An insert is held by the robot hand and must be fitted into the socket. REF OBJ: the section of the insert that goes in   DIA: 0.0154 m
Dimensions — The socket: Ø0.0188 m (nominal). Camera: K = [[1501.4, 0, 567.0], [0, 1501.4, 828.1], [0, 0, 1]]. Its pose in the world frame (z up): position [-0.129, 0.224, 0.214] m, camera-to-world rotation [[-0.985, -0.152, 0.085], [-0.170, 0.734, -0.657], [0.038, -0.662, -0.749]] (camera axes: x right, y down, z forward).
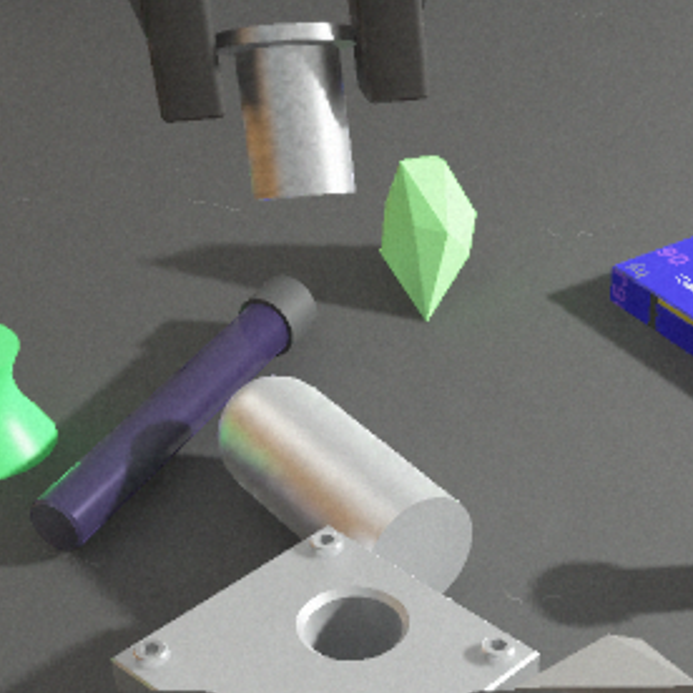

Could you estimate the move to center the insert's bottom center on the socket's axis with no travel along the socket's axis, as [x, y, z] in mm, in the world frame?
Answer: [-2.6, 3.1, 0.0]

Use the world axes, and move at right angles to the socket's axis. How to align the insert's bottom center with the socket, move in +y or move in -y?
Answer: +y

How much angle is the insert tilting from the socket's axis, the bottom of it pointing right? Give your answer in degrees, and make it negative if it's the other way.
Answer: 2

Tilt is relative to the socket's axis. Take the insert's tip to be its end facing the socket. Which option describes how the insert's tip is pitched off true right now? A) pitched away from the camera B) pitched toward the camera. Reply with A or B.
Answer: B

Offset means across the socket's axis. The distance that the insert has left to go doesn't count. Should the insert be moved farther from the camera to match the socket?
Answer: No

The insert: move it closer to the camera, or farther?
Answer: Closer

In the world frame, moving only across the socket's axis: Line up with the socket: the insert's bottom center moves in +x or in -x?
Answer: -x

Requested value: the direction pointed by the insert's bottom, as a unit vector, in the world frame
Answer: [-0.17, 0.42, -0.89]

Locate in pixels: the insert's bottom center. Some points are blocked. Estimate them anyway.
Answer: (304, 196)

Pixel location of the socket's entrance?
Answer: (353, 622)

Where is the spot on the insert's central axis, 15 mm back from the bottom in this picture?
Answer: (291, 86)

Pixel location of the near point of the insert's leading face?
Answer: (303, 195)

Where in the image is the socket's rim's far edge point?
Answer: (350, 591)

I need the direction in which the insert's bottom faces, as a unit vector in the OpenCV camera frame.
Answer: [0.07, 0.92, 0.38]

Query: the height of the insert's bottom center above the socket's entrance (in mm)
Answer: 81.5

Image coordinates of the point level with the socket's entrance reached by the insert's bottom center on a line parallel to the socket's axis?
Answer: (344, 610)
